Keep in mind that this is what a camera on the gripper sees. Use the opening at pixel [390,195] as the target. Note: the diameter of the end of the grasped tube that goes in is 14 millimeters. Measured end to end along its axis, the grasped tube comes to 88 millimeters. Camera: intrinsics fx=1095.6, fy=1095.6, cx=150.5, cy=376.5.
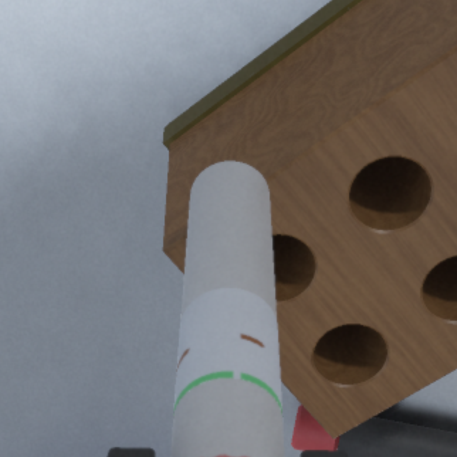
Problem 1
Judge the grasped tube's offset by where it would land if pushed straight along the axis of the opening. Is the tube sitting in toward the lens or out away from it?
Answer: in
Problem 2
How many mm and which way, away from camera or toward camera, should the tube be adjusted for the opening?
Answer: 9 mm away from the camera.
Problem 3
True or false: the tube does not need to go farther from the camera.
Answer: False
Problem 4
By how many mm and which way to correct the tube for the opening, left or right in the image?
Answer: 28 mm right
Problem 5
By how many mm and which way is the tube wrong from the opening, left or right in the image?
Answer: 28 mm left
